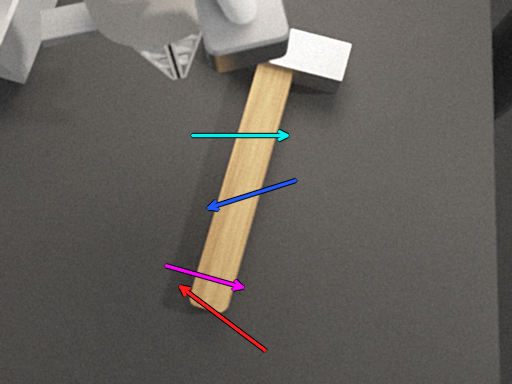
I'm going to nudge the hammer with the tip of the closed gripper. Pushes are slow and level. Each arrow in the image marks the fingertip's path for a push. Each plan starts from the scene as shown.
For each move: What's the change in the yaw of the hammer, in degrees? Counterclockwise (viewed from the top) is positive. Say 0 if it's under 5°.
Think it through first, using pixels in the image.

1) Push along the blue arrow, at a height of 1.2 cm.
Center of mass: [281, 67]
Path: [295, 180] to [208, 207]
Looking along the push, its line passes 9.2 cm left of the center of mass.
Pushing on the left turns it clockwise.
Answer: -19

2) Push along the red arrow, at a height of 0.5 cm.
Center of mass: [281, 67]
Path: [264, 350] to [180, 287]
Looking along the push, its line passes 18.9 cm left of the center of mass.
Pushing on the left turns it clockwise.
Answer: -12
